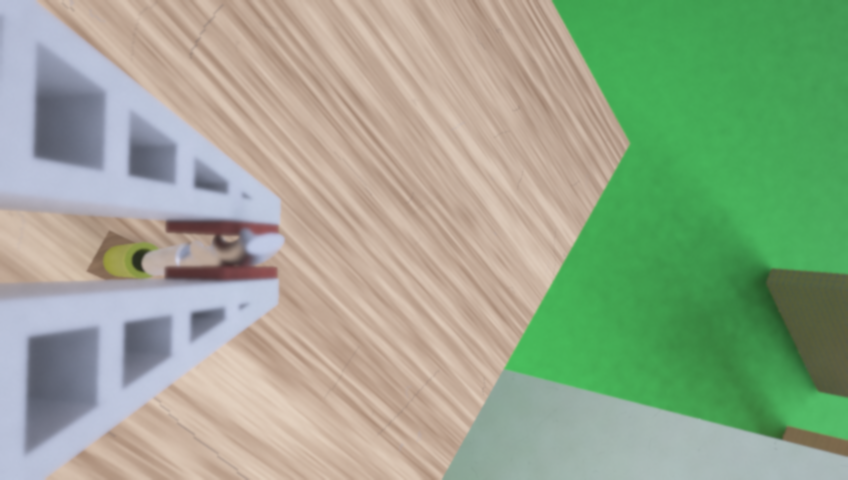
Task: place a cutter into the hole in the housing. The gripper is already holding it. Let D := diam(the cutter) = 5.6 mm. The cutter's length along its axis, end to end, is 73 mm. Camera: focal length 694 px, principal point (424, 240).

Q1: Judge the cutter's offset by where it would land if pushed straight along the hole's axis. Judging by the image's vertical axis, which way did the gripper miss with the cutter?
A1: Down

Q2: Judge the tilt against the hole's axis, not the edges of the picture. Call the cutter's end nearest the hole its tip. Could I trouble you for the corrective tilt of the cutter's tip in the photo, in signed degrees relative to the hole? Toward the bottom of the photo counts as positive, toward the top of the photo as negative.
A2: -2.1°

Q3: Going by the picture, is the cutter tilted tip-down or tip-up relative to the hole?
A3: tip-down

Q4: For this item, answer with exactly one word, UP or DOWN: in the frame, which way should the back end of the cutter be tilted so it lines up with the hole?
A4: DOWN
